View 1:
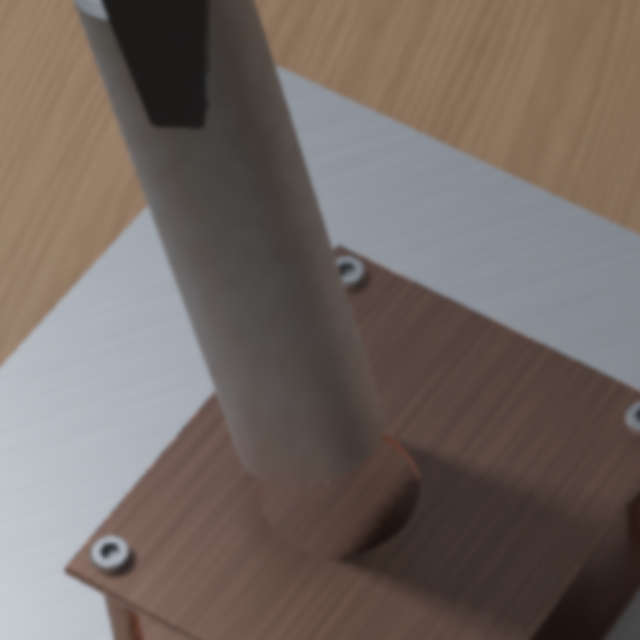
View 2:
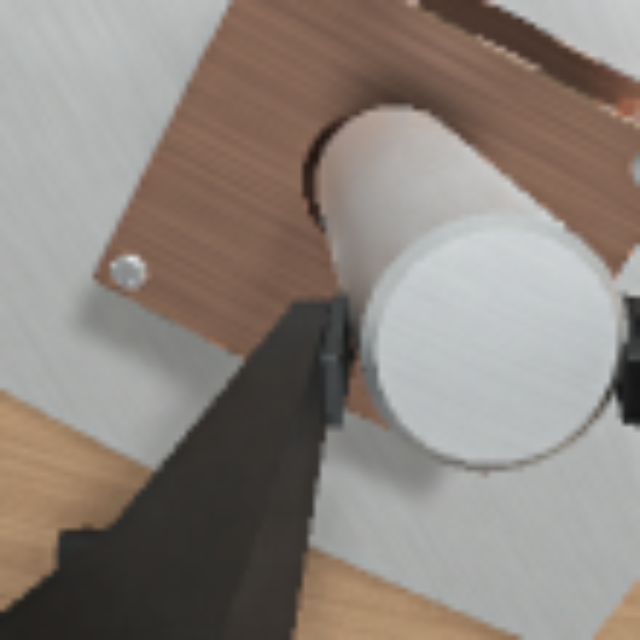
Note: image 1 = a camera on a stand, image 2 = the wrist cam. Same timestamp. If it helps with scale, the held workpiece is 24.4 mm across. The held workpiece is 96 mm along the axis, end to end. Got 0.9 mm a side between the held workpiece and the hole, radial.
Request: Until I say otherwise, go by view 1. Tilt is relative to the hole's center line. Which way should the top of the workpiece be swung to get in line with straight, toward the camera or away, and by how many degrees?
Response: Toward the camera, 11°

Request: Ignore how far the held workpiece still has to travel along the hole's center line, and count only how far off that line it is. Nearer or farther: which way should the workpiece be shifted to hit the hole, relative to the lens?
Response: Nearer

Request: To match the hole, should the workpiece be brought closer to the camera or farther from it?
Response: Closer

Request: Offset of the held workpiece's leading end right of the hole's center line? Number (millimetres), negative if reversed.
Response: -3.4

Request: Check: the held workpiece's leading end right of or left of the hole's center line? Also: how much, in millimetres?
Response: 3.4 mm left
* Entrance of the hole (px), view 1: (339, 489)
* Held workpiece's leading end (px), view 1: (313, 438)
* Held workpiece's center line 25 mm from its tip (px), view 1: (275, 325)
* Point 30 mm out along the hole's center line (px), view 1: (328, 379)
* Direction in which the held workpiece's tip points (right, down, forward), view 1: [0.18, 0.73, 0.66]
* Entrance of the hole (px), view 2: (379, 184)
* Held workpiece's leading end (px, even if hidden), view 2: (393, 182)
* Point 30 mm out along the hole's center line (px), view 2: (365, 255)
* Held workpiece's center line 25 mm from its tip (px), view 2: (410, 210)
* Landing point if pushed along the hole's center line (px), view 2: (396, 161)
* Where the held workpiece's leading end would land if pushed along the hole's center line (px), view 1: (317, 474)

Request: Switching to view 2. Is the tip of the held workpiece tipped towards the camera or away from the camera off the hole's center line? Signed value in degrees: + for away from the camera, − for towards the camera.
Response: 13

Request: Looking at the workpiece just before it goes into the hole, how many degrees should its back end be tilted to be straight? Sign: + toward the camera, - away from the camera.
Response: -13°
